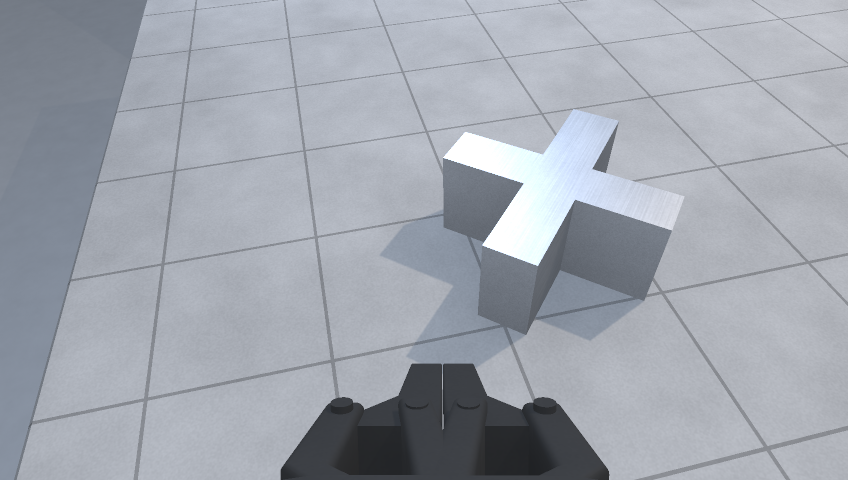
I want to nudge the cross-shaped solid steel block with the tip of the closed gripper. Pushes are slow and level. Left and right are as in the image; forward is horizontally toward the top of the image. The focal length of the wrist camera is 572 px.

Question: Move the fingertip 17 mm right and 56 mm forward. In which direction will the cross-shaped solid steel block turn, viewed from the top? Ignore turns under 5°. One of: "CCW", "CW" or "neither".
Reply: CW
